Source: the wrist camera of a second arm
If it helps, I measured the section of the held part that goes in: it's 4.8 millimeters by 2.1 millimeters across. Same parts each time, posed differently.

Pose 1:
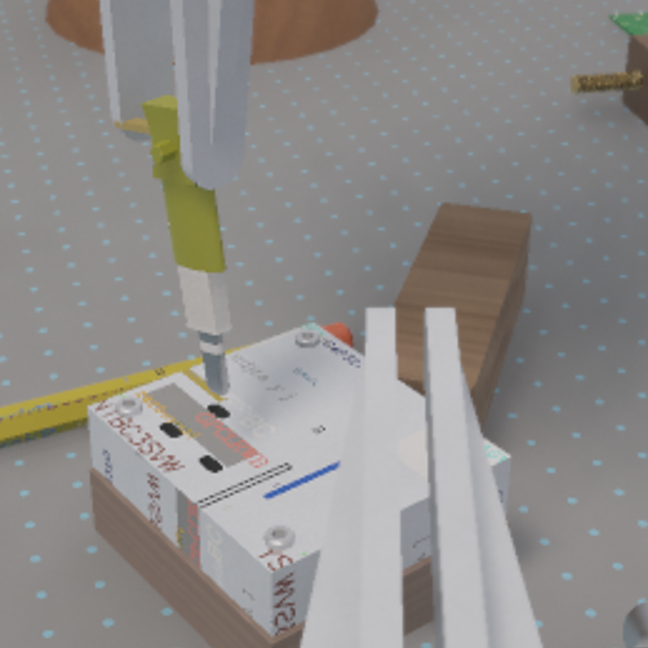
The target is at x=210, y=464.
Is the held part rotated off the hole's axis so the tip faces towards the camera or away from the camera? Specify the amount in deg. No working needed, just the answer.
7 degrees towards
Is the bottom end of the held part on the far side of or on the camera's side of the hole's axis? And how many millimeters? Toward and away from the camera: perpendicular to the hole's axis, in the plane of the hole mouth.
3.7 mm to the far side
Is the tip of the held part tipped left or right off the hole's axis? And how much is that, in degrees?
6 degrees right
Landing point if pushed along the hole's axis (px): x=221, y=451
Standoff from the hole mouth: 12.3 mm

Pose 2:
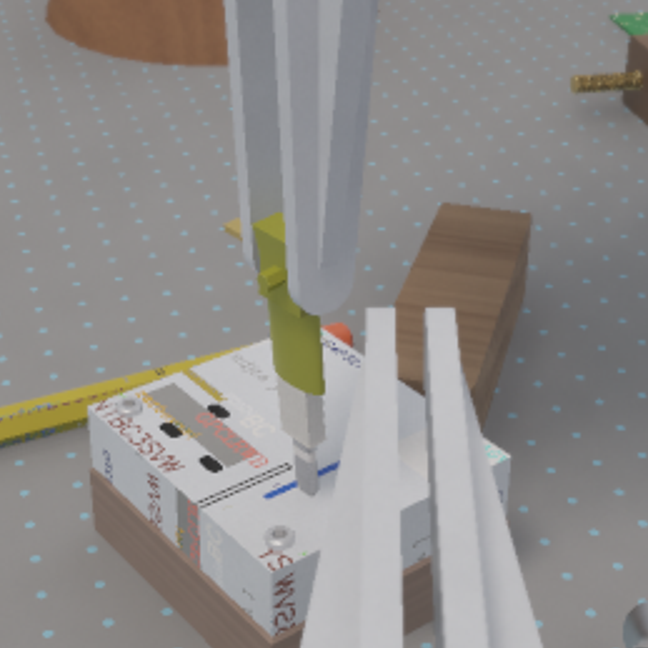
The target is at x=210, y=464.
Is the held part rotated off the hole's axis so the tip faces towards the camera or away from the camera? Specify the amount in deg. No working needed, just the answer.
3 degrees away
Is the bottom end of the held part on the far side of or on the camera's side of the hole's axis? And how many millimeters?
8.5 mm to the camera's side
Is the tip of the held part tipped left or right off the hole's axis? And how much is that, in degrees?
4 degrees right
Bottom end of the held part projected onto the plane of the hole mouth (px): x=308, y=491
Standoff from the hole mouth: 0.2 mm

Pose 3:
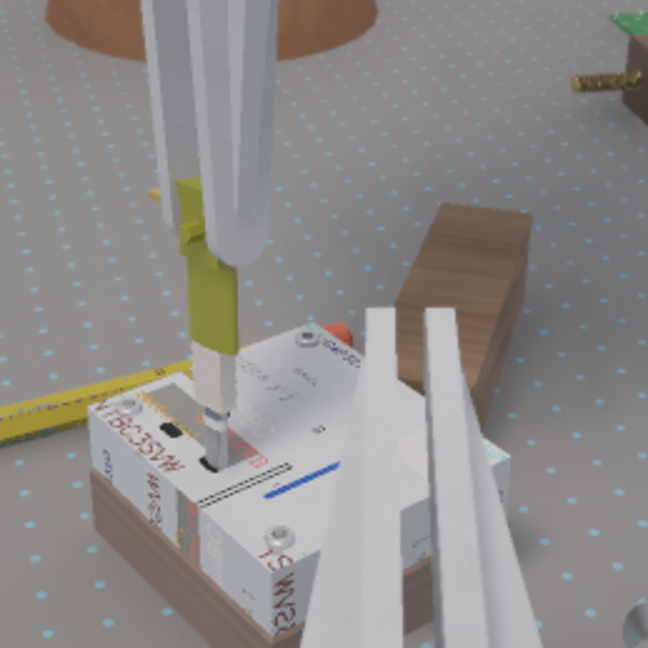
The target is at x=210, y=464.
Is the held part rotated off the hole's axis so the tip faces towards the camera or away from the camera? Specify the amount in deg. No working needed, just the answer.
6 degrees towards
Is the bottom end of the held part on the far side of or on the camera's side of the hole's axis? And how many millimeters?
1.1 mm to the camera's side
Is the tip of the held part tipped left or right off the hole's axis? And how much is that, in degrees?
0 degrees
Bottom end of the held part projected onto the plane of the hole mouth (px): x=217, y=467
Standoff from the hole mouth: 0.3 mm

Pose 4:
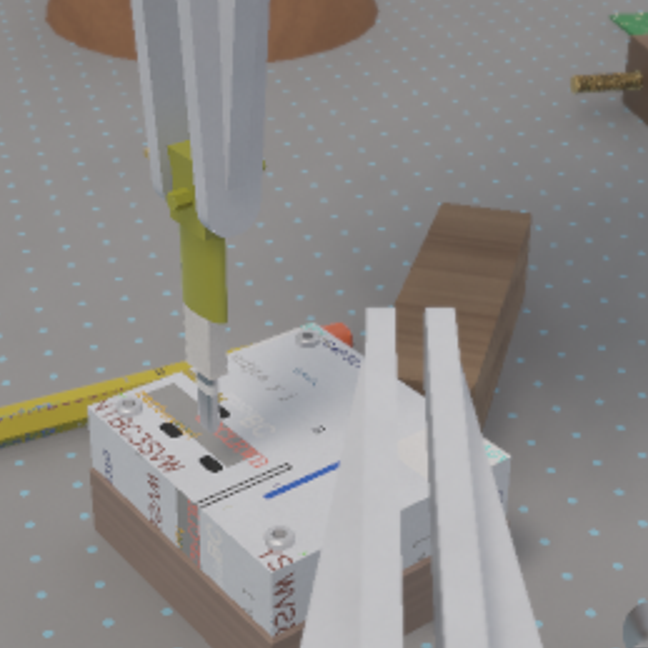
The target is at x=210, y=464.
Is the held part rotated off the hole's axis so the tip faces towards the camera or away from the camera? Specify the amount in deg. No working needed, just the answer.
0 degrees
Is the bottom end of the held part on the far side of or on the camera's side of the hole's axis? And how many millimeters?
0.0 mm
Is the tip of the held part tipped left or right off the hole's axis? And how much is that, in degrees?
0 degrees
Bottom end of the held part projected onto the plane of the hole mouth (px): x=210, y=464
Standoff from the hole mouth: 7.5 mm

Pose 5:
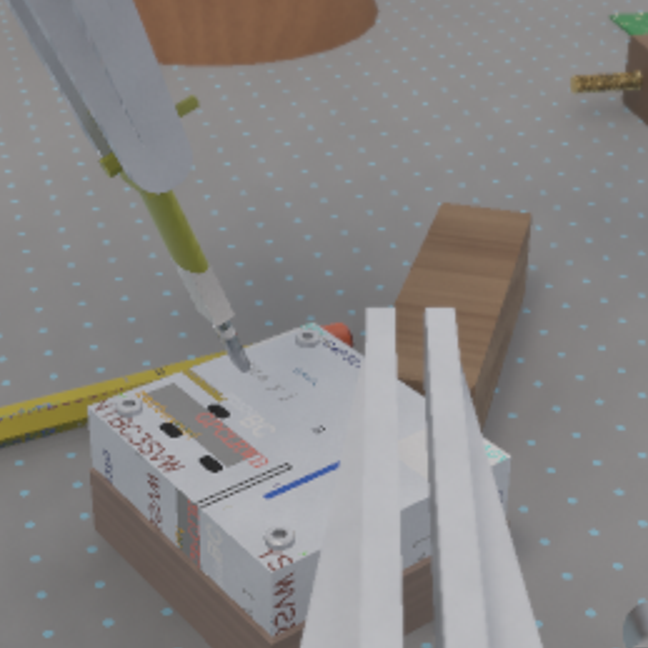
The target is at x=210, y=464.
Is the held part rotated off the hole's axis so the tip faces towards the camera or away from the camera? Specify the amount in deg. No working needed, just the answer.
6 degrees away
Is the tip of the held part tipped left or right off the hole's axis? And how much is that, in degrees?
20 degrees right
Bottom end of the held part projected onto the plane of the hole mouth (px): x=245, y=464
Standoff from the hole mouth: 19.7 mm

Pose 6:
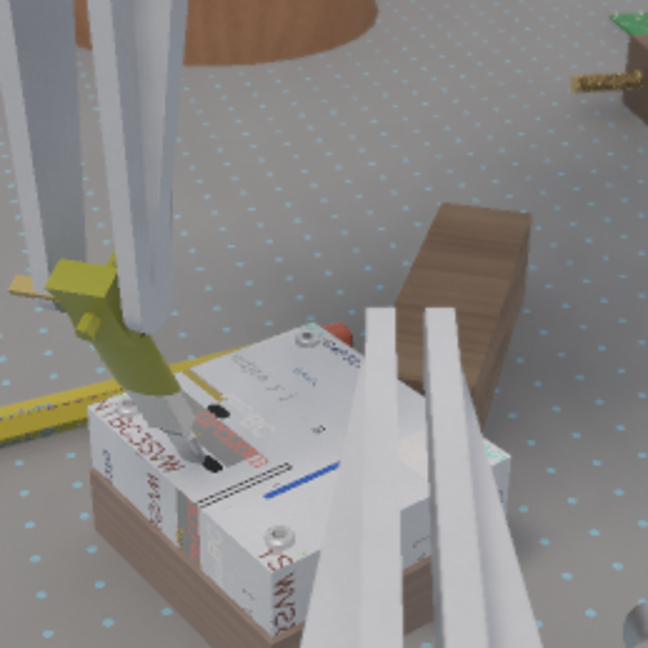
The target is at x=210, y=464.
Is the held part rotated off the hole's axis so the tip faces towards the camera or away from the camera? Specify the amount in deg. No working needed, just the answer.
21 degrees away
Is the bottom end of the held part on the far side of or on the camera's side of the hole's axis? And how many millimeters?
1.5 mm to the camera's side
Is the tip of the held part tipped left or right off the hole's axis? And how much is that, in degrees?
17 degrees right
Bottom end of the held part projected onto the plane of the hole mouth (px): x=196, y=470
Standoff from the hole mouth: 2.3 mm

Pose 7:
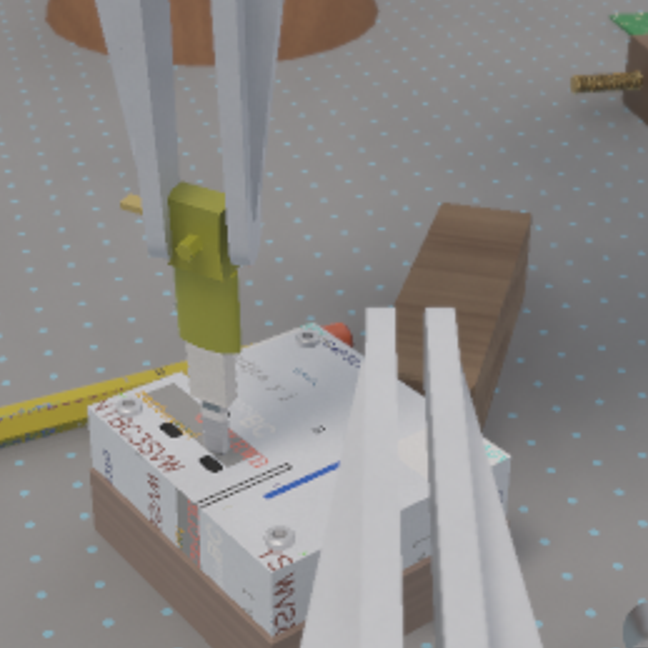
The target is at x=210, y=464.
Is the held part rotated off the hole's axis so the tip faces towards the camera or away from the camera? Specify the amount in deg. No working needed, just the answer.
6 degrees away
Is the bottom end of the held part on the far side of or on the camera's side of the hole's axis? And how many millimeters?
0.6 mm to the far side
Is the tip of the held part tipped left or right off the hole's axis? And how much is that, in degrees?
1 degree right
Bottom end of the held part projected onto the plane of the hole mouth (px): x=217, y=461
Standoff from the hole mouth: 2.3 mm

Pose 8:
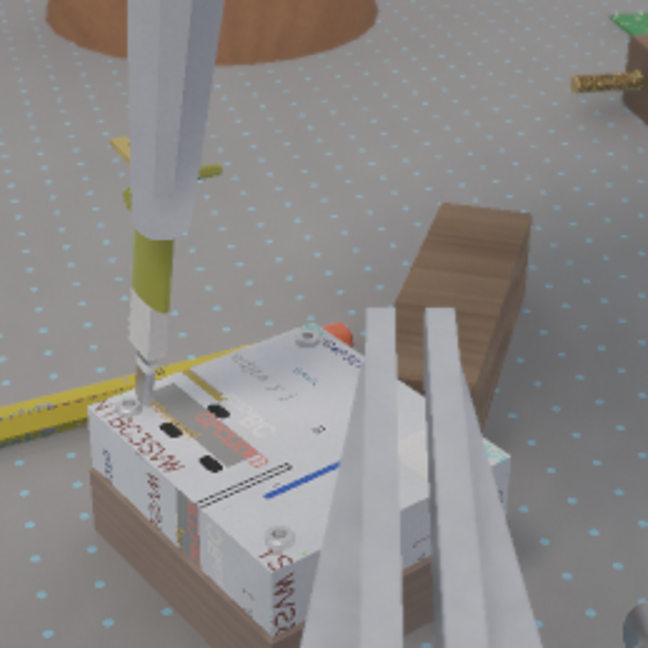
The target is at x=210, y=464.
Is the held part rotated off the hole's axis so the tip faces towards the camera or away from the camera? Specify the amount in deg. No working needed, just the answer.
6 degrees away
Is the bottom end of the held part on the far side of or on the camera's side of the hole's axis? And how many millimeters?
17.3 mm to the far side
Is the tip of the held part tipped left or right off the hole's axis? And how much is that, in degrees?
6 degrees left
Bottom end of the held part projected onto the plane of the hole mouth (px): x=144, y=411
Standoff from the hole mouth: 2.4 mm
